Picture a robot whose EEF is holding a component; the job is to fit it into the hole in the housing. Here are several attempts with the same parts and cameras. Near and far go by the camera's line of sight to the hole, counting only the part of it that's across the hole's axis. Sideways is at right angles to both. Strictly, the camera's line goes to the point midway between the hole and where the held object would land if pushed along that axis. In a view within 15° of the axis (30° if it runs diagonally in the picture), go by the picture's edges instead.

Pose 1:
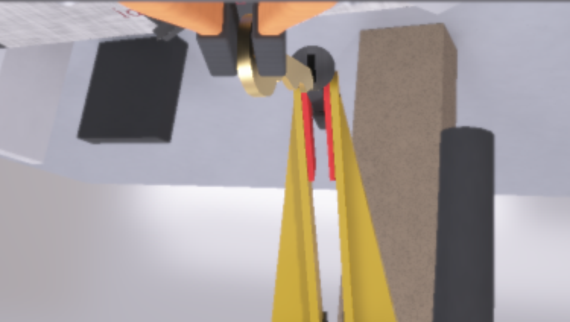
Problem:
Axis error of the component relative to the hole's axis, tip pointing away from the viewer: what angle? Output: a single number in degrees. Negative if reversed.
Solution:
1.5
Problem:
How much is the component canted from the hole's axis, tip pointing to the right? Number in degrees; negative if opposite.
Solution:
11.1
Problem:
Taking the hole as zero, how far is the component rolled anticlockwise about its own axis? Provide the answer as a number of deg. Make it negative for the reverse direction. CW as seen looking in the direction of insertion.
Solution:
0.0
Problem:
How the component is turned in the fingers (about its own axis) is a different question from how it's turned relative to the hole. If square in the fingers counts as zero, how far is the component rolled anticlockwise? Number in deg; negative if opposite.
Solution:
1.4
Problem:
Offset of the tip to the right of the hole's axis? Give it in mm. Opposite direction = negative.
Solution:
-2.1
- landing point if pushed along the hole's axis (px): [311, 87]
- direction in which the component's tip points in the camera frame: [0.29, 0.17, 0.94]

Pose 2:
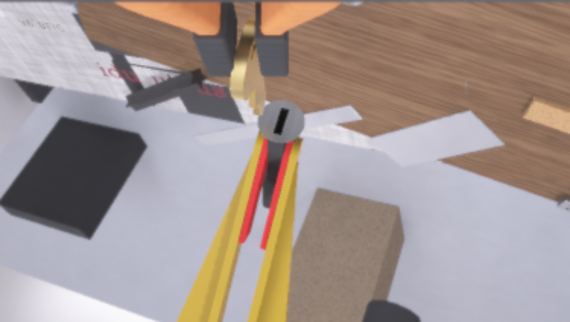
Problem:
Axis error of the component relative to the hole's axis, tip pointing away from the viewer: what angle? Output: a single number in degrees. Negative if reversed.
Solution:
11.1
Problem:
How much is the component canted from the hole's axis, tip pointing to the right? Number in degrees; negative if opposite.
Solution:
2.9
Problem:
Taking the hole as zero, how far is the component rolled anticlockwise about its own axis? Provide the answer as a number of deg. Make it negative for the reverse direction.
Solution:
1.3
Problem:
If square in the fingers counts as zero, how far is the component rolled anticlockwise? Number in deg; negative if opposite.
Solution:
-14.5
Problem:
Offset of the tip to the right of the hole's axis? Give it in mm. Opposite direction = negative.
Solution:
-6.2
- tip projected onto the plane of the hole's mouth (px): [260, 121]
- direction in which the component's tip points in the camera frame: [0.00, 0.33, 0.94]
